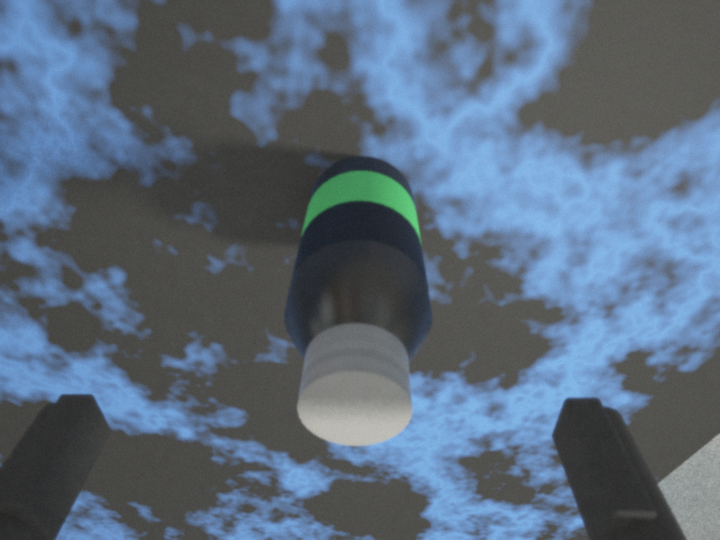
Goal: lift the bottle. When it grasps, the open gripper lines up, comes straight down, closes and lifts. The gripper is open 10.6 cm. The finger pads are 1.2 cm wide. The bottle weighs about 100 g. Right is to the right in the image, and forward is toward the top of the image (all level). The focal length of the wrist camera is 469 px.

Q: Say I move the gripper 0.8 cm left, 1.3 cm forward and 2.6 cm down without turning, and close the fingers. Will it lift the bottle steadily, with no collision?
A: No

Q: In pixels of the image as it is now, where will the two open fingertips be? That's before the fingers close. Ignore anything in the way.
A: [104, 300] and [506, 301]

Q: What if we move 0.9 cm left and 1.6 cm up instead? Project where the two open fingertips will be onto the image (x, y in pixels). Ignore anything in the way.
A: [28, 473] and [539, 479]

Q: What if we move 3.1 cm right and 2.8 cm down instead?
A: [257, 334] and [636, 336]

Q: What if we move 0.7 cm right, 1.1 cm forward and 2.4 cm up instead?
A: [61, 484] and [657, 492]

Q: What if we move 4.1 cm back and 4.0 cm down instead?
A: [192, 396] and [491, 398]

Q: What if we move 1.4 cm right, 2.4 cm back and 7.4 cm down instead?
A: [245, 297] and [516, 298]

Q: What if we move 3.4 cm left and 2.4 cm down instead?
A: [24, 340] and [404, 342]

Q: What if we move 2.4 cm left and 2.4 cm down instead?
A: [60, 342] and [442, 343]
